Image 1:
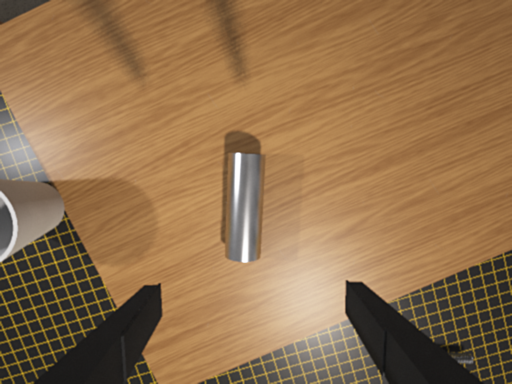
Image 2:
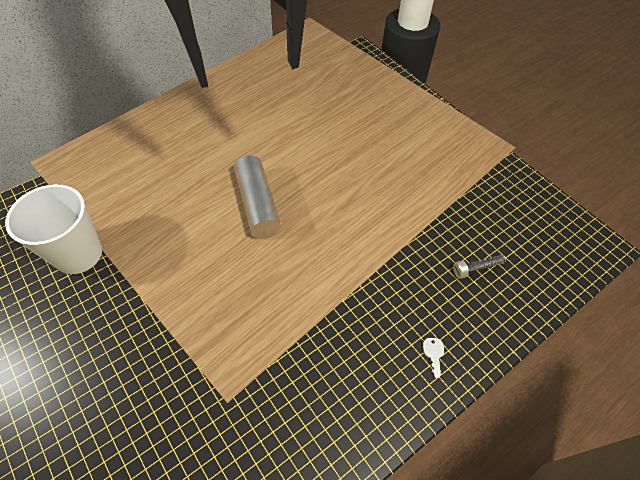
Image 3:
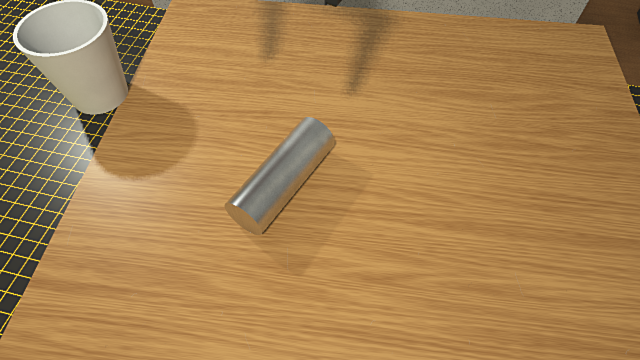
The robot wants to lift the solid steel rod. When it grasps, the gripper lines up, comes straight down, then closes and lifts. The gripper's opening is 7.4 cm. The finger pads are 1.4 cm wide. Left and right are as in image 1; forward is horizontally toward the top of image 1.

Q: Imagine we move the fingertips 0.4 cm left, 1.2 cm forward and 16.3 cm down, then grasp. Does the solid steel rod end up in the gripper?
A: No.
